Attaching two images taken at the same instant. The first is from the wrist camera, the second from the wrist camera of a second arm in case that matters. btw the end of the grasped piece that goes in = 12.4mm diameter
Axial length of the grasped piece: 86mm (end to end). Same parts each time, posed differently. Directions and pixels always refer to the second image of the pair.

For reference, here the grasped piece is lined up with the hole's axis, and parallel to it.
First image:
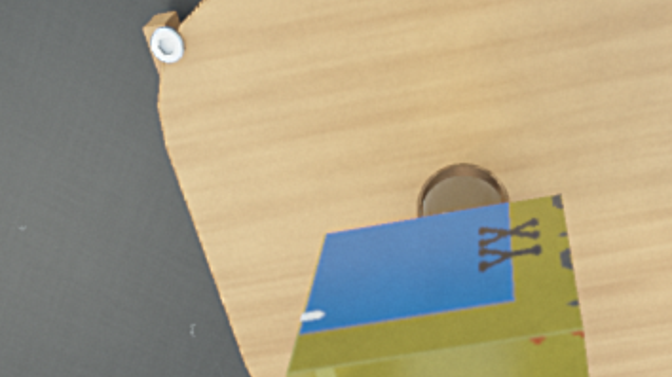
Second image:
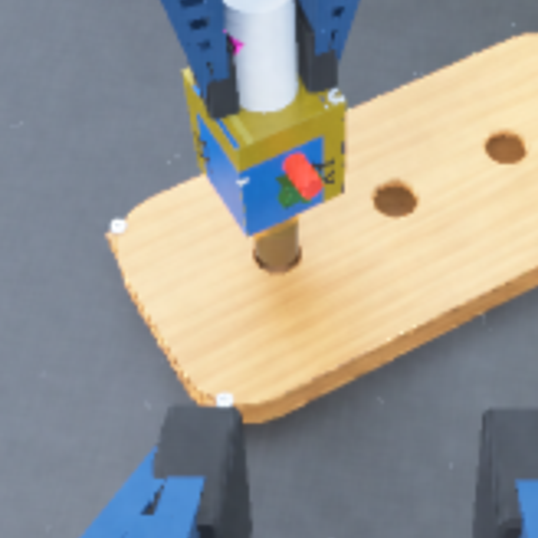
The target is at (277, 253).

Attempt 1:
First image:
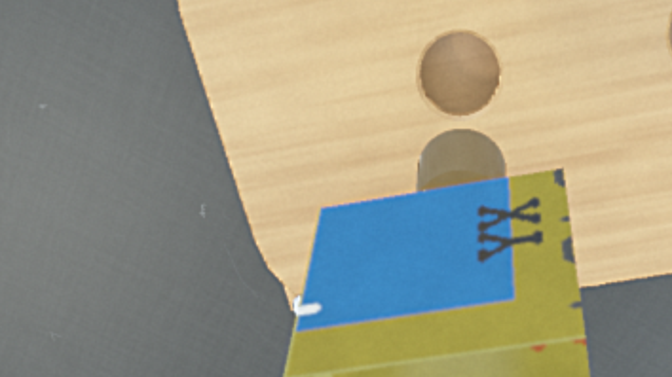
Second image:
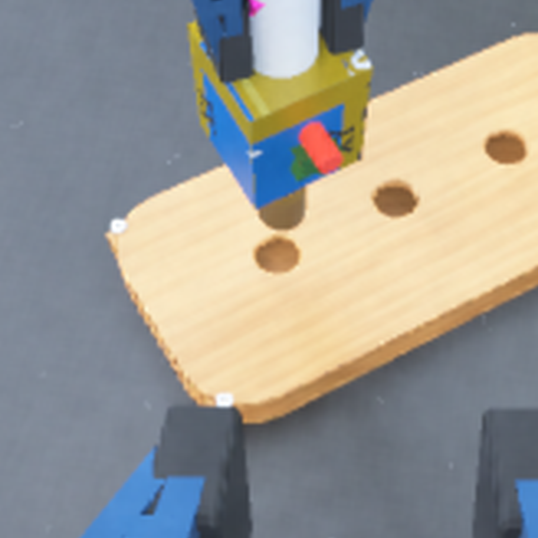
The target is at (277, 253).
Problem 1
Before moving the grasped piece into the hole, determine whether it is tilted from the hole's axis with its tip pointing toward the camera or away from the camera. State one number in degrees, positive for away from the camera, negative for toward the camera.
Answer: 6.3
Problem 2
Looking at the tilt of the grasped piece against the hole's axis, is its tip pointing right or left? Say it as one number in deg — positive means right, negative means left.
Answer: -1.9
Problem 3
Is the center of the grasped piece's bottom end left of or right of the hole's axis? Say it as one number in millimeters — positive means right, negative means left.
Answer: 1.9
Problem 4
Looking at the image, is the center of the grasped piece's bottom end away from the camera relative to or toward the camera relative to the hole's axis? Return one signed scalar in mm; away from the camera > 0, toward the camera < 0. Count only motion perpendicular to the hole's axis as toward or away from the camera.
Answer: -4.9
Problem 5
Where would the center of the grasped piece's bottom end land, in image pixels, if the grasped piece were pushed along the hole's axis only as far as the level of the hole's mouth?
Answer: (285, 267)
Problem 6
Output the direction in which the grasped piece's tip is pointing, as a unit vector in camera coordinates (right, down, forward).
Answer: [-0.07, 0.29, 0.95]

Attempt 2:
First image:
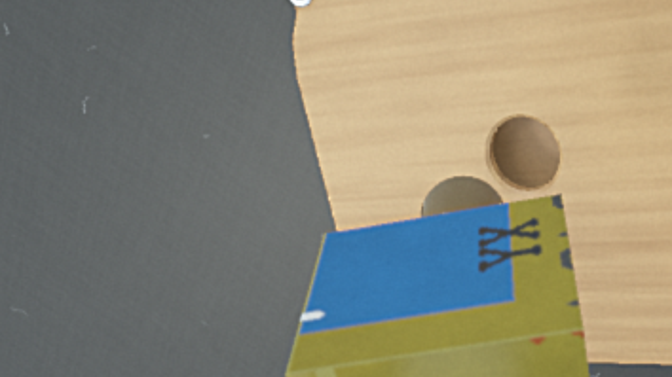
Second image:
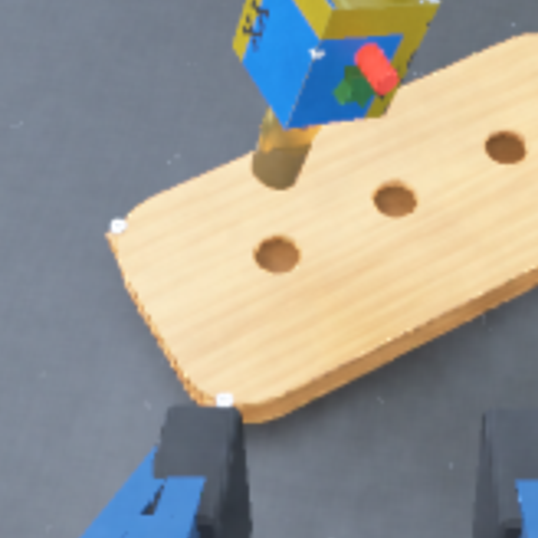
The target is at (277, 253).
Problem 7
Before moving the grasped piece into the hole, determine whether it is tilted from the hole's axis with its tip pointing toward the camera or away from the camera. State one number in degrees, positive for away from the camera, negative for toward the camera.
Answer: -5.2
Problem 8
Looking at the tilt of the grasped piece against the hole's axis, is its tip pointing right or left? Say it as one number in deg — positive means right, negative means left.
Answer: -20.1
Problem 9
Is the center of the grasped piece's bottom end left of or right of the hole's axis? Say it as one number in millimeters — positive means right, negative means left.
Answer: 0.7
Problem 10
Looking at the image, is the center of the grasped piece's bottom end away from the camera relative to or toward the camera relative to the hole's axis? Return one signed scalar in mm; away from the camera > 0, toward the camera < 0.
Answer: 2.2
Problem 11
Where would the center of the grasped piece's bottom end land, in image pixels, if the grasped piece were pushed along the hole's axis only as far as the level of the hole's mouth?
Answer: (279, 246)
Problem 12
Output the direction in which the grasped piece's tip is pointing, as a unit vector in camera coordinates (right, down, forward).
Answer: [-0.36, 0.47, 0.81]

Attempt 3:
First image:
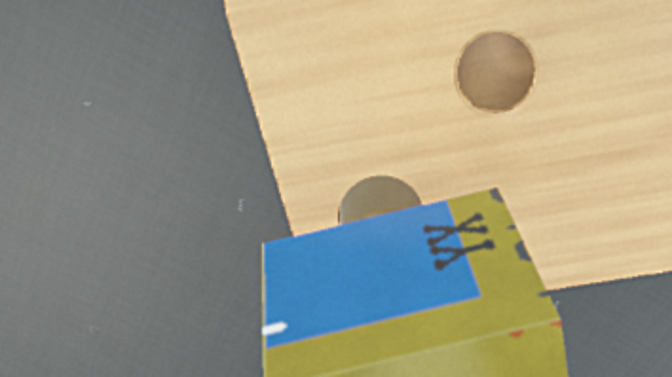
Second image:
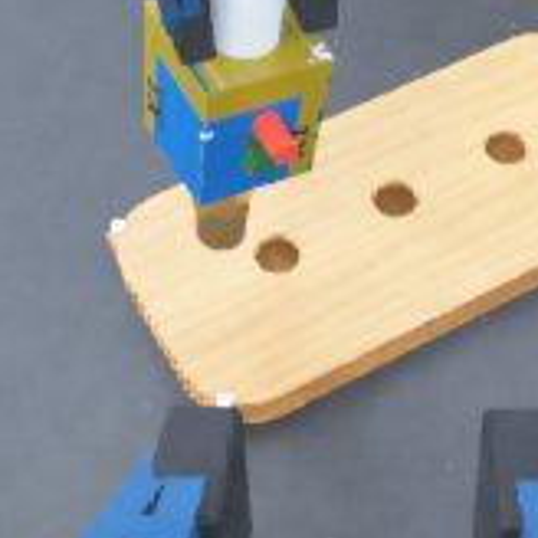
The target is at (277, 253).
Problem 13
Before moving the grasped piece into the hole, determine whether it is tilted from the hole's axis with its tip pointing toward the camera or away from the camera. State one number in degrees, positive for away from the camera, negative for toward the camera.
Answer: -1.8
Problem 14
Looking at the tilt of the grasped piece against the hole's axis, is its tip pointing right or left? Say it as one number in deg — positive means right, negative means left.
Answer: -9.6
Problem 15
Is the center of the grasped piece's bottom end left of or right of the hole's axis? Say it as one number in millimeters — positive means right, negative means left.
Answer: -14.2
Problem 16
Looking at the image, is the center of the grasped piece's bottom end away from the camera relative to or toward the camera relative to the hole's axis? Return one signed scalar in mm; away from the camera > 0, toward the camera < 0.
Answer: -14.1
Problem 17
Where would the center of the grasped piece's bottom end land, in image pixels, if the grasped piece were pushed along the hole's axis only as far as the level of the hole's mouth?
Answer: (231, 301)
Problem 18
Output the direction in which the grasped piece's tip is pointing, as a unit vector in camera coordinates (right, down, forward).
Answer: [-0.18, 0.43, 0.88]

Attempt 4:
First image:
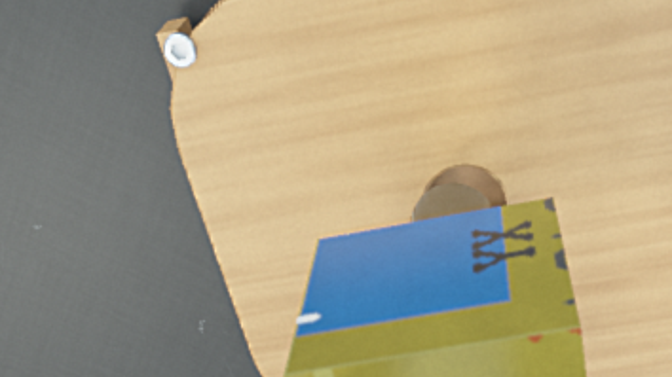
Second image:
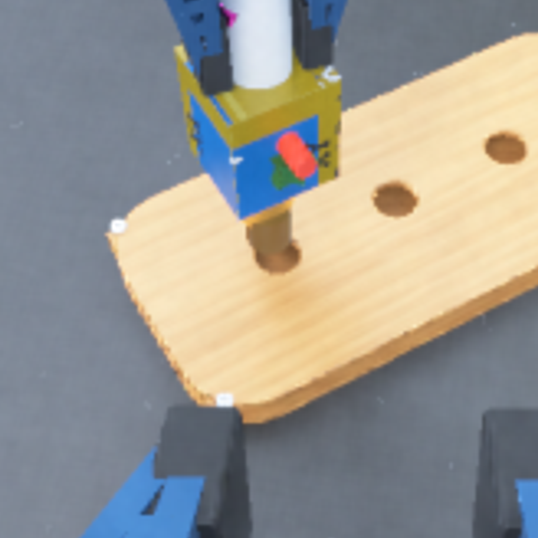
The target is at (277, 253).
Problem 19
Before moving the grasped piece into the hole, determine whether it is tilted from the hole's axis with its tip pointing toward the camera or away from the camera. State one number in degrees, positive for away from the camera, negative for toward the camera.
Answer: -1.3
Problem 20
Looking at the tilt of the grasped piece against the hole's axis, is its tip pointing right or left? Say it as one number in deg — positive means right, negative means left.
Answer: -0.9
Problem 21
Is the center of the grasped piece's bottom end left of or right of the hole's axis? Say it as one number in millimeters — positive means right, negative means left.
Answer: -1.9
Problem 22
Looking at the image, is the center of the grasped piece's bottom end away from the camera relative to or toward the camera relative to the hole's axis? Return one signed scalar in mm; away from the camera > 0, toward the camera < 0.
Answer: 0.4
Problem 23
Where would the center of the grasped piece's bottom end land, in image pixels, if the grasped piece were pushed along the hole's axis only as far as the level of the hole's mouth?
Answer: (270, 252)
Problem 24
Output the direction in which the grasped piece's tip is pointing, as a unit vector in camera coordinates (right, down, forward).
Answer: [-0.04, 0.41, 0.91]

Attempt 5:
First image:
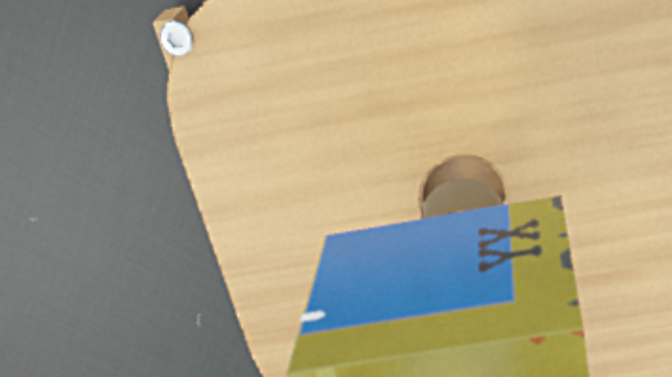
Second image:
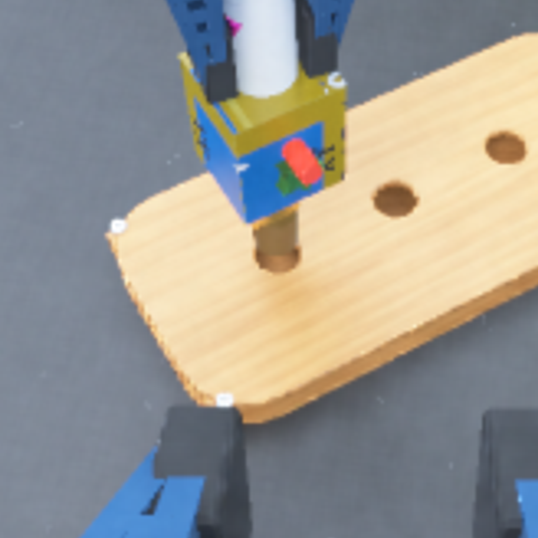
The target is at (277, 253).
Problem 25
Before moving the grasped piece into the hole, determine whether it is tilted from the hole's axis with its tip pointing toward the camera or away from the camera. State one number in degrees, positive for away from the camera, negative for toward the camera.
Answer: 0.1
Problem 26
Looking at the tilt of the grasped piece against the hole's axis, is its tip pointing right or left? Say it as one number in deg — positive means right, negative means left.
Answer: 0.0
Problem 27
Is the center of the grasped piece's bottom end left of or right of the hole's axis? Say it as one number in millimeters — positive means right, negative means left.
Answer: 0.0
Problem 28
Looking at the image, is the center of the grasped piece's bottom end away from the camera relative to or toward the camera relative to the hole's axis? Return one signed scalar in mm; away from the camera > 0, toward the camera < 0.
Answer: 0.0
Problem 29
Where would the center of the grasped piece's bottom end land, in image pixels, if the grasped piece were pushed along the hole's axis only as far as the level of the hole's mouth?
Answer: (277, 253)
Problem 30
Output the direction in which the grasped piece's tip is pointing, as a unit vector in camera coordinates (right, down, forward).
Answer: [-0.02, 0.39, 0.92]
